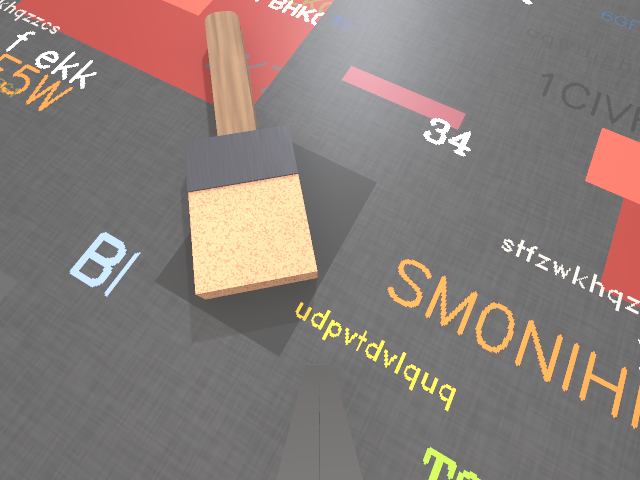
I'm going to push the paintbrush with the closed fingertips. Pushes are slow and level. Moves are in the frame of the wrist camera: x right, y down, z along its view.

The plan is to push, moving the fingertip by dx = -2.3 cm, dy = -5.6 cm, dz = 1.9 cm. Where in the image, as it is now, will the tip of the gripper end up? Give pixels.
(265, 223)

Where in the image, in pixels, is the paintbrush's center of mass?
(242, 156)

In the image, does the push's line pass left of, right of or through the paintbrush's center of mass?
Through it

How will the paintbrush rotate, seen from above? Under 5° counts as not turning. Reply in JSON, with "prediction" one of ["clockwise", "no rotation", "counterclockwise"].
{"prediction": "no rotation"}

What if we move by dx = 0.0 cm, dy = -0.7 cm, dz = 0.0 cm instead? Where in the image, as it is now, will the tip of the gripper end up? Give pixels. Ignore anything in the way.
(319, 350)

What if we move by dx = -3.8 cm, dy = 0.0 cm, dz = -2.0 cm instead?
(197, 394)

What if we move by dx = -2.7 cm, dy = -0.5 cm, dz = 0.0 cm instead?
(247, 355)

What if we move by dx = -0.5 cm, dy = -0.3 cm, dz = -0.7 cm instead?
(305, 368)

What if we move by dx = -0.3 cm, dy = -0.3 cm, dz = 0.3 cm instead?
(311, 358)
